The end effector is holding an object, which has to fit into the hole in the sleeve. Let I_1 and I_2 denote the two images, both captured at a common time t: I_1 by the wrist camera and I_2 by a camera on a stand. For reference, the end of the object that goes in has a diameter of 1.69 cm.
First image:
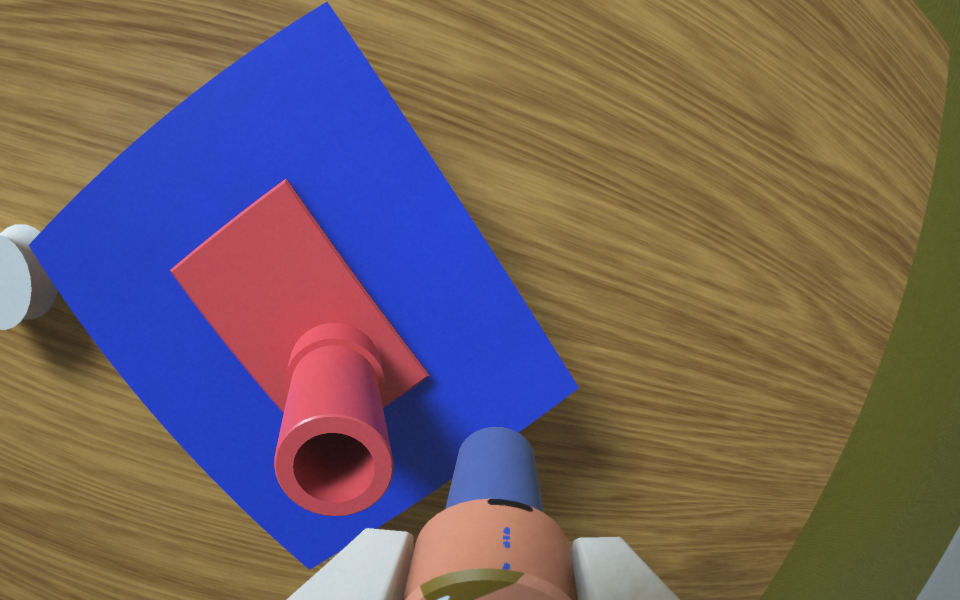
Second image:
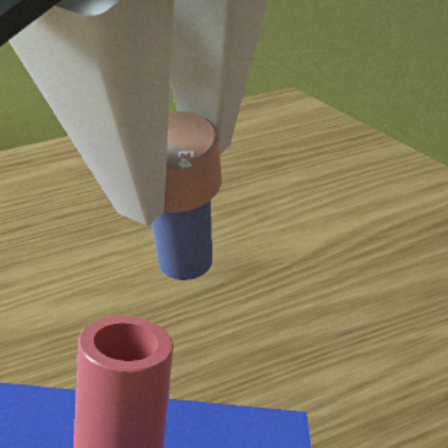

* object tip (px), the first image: x=496, y=460
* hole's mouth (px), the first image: x=333, y=469
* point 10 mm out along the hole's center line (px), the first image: x=334, y=495
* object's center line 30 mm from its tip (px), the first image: x=492, y=561
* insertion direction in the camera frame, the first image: [-0.24, -0.22, 0.94]
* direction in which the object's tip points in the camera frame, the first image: [0.05, -0.24, 0.97]
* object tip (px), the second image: x=185, y=260
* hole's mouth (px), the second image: x=125, y=341
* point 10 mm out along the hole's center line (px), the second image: x=128, y=310
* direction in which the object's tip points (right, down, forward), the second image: [0.14, 0.75, 0.65]
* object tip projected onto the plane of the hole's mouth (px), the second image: x=182, y=287
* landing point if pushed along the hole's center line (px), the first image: x=484, y=439
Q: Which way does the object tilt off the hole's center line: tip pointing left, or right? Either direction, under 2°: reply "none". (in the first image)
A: right
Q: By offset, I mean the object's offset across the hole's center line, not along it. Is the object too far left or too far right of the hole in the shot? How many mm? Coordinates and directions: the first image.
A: Right, 32.5 mm
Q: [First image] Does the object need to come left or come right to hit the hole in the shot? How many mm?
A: Left, 32.5 mm
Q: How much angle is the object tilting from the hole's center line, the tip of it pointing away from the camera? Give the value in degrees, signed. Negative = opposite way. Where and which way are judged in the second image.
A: 15
